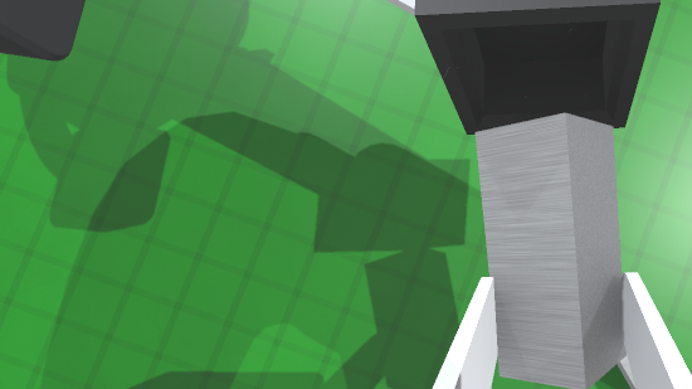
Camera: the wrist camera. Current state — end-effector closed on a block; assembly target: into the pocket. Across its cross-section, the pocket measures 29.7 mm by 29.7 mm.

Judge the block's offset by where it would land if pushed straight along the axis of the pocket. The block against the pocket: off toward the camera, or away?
away
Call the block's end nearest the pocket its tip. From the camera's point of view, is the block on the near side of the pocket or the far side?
The far side.
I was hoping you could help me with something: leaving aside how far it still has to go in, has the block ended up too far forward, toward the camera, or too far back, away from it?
back
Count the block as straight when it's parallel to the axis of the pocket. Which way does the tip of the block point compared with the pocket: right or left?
Left
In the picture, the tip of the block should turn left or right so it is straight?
right
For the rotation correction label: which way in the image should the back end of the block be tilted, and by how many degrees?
Left, 3°
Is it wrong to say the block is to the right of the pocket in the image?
No
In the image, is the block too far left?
No
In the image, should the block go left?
Yes
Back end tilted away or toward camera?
away
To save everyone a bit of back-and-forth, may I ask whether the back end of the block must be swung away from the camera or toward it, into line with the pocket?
Toward
